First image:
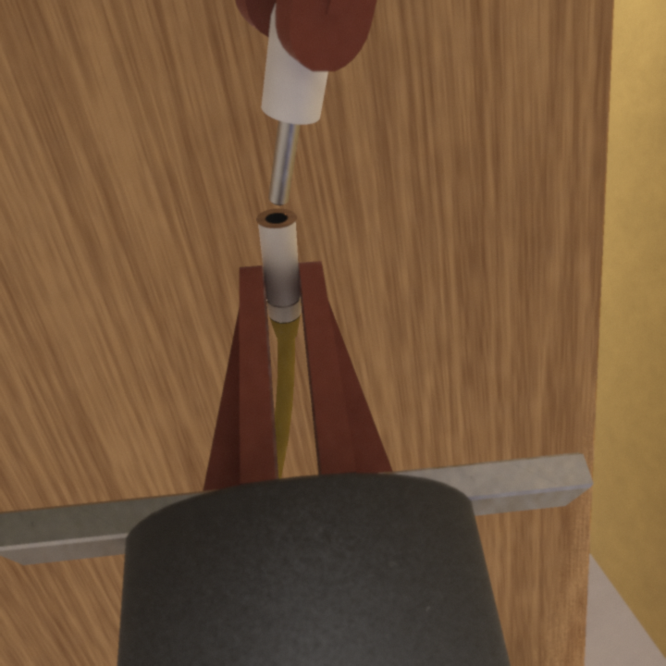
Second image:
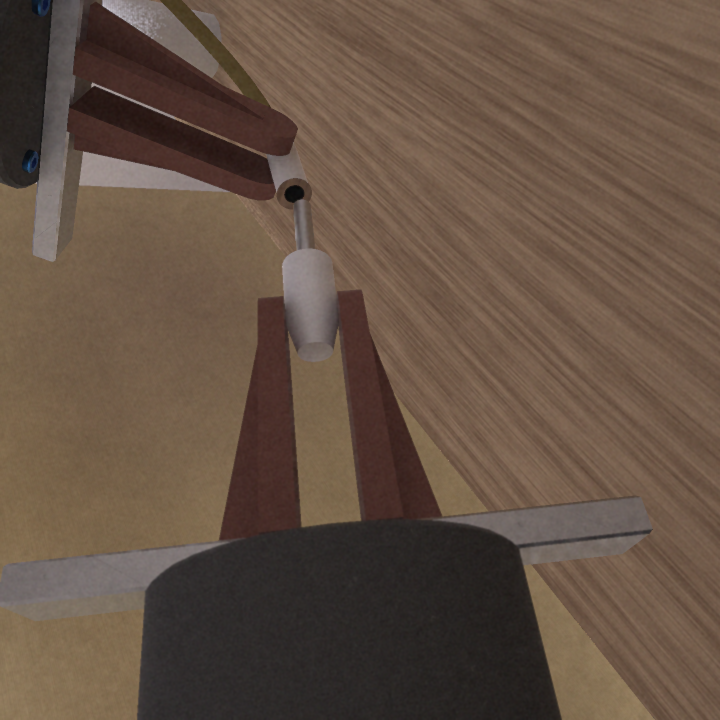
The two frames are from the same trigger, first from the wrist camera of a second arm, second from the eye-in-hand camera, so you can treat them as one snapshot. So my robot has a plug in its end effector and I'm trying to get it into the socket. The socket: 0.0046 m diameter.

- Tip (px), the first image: (278,201)
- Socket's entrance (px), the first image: (276,218)
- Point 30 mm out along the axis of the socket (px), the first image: (262,54)
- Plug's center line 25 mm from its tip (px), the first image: (296,70)
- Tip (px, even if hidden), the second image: (301,204)
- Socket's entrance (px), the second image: (294,194)
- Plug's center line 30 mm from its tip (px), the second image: (311,312)
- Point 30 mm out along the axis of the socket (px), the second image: (320,280)
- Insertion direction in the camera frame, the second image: [-0.23, -0.73, 0.64]
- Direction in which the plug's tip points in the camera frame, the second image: [-0.11, -0.84, 0.53]
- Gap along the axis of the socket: 2.8 mm
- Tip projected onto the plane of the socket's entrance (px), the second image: (299,197)
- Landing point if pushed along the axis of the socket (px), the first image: (279,214)
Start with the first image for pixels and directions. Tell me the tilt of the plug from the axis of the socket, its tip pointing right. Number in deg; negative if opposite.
-11
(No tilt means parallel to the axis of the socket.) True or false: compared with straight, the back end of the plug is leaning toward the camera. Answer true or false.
true
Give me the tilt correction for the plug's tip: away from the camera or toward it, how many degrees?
Toward the camera, 3°
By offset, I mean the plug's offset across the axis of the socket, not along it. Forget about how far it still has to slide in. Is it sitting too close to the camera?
No
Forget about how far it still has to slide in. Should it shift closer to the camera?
Yes
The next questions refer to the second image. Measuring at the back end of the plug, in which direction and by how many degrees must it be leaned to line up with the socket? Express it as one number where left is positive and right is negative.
-9°
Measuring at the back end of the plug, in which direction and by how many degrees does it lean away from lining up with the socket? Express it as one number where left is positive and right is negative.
+9°
